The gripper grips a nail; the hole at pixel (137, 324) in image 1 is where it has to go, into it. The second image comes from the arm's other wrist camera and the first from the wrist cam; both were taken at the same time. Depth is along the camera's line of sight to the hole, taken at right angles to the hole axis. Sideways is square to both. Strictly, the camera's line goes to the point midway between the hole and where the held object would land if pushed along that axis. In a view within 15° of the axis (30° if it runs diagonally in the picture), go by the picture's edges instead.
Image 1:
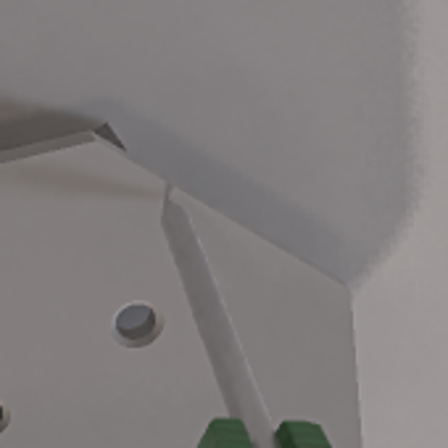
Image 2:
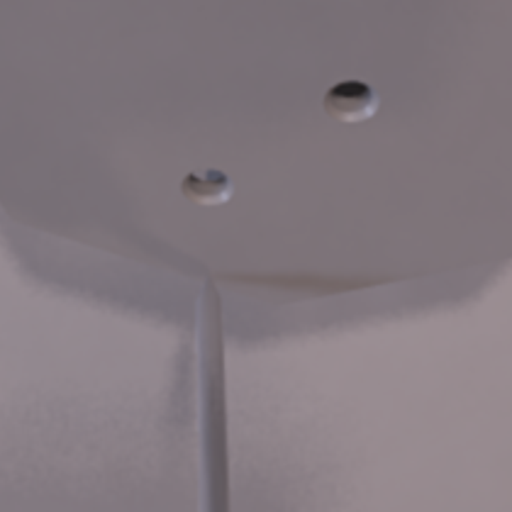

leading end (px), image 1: x=166, y=197
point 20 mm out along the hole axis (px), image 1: x=188, y=419
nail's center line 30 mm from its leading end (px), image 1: x=232, y=373
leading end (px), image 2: x=208, y=276
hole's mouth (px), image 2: x=208, y=187
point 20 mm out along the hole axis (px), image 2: x=203, y=329
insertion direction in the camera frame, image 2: [-0.02, -0.66, 0.75]
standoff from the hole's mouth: 0.2 mm
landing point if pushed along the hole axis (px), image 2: x=208, y=275
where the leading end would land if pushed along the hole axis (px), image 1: x=166, y=197
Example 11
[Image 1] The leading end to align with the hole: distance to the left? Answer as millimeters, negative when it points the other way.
+9.9
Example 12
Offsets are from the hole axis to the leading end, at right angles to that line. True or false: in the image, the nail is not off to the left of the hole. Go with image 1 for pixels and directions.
True
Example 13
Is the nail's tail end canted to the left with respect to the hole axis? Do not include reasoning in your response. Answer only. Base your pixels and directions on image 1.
yes
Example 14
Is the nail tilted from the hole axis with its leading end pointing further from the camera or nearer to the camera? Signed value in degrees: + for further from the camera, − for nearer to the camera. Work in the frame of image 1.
-6
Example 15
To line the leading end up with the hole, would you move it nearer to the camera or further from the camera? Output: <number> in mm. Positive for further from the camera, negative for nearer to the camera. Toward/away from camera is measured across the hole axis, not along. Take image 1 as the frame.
+12.4
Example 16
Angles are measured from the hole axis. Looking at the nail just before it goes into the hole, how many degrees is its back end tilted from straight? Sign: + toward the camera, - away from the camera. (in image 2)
+9°
